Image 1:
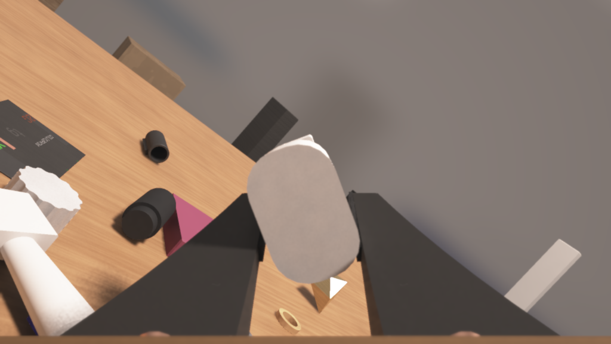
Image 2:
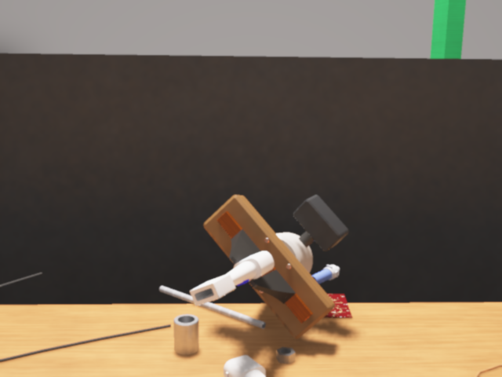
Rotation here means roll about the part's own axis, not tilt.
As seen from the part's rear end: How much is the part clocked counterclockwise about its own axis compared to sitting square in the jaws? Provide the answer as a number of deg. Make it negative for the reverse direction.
20

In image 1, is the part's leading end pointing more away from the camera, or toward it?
away
